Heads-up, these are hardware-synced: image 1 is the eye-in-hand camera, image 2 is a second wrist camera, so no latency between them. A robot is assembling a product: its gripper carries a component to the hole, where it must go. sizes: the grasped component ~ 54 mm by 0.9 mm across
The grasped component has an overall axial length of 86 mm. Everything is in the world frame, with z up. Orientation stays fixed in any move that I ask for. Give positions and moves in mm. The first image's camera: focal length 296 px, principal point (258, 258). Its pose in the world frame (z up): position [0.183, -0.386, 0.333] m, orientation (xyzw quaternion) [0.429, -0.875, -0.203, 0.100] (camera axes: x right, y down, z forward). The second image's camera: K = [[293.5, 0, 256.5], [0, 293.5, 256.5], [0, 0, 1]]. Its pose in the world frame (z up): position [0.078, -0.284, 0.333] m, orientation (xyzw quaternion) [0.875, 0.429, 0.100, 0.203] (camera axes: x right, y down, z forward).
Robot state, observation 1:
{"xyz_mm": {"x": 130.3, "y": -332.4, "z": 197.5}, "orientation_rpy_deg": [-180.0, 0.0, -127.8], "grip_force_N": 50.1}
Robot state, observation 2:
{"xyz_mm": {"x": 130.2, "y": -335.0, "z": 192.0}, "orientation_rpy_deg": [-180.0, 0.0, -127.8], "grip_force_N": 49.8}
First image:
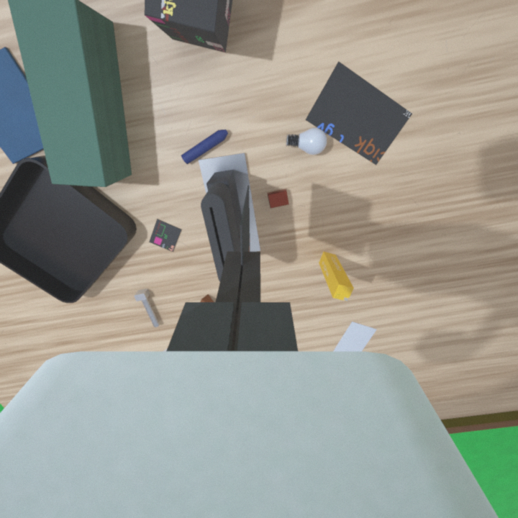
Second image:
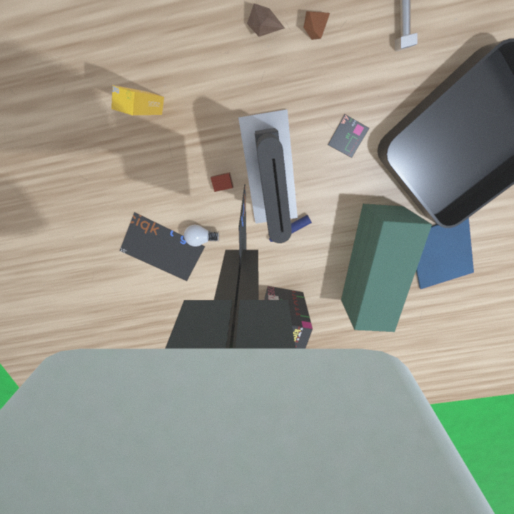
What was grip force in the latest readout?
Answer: 49.8 N
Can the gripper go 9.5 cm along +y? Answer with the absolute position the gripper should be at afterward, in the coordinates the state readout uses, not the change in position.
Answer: {"x": 130.2, "y": -240.0, "z": 192.0}
